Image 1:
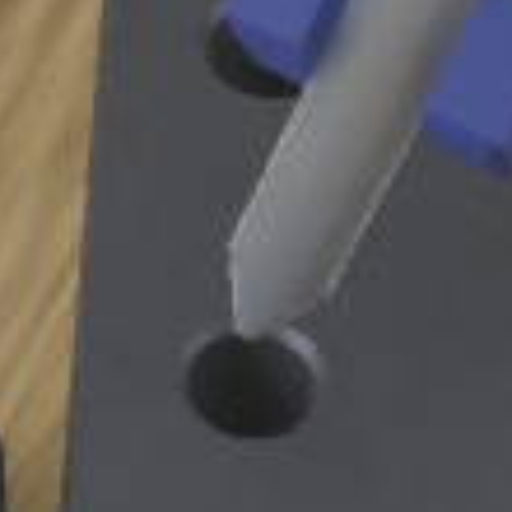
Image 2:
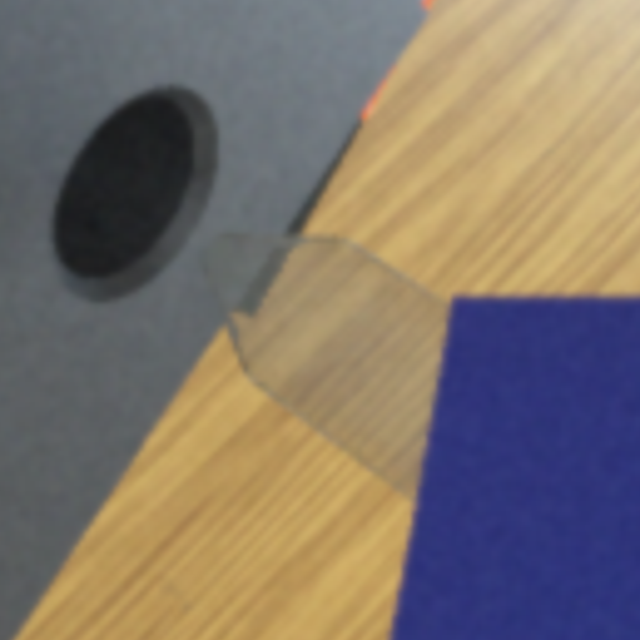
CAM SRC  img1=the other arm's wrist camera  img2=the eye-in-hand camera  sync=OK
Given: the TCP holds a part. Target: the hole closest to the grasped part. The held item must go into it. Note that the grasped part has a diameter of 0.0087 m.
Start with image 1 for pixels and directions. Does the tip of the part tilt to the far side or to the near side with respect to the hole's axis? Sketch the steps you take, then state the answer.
Tip at (248, 330)
30 mm back along its center line: (390, 51)
If it were straight, that would be at (307, 72)
The difference has a component of 45.1 px to the far side
At about 10.76 px/mm, that's 45.1 / 10.76 = 4.2 mm
Its rear end leans asin(4.2 / 30) = 8° that way, so its tip points to the near side
Answer: Near side

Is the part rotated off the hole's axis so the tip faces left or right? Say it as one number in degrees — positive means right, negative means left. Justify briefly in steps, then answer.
Tip at (248, 330)
30 mm back along its center line: (390, 51)
If it were straight, that would be at (307, 72)
The difference has a component of 76.9 px right
At about 14.03 px/mm, that's 76.9 / 14.03 = 5.5 mm
Its rear end leans asin(5.5 / 30) = 11° that way, so its tip points left
Answer: -11
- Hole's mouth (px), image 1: (252, 377)
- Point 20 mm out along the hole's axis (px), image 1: (289, 219)
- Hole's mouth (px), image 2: (138, 195)
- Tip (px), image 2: (217, 252)
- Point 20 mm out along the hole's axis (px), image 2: (437, 353)
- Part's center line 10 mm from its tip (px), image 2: (335, 334)
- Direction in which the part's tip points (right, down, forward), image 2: [-0.69, -0.40, 0.60]
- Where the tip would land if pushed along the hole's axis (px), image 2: (141, 212)
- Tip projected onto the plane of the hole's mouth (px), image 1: (239, 371)
